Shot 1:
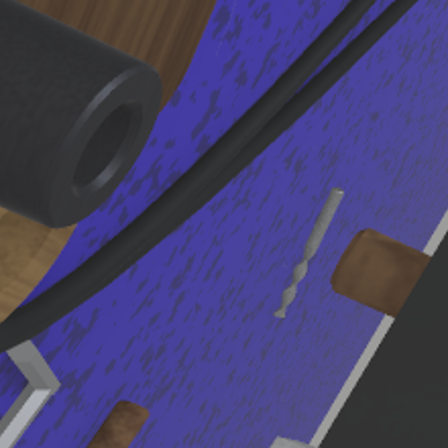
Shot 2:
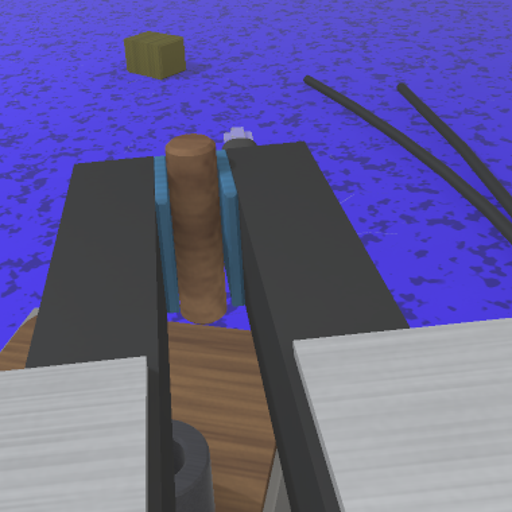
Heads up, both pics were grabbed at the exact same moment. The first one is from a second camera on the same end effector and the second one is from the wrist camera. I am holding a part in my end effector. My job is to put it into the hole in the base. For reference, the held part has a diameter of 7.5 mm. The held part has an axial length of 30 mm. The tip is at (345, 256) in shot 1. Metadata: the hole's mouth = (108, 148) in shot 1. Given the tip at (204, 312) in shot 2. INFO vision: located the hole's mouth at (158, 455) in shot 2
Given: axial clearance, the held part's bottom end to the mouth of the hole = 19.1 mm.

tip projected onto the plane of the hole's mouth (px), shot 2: (212, 405)
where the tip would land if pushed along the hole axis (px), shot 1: (152, 170)
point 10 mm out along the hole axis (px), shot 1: (226, 201)

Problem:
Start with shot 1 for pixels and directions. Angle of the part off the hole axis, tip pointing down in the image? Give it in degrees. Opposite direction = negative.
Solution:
0
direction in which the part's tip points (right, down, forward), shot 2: [0.08, 0.93, 0.35]

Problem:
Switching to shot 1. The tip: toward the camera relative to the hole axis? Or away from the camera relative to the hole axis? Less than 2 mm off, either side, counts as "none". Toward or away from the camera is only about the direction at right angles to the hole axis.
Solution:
away
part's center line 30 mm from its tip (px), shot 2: (189, 142)

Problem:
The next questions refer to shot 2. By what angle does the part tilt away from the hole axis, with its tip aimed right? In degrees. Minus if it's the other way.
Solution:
0
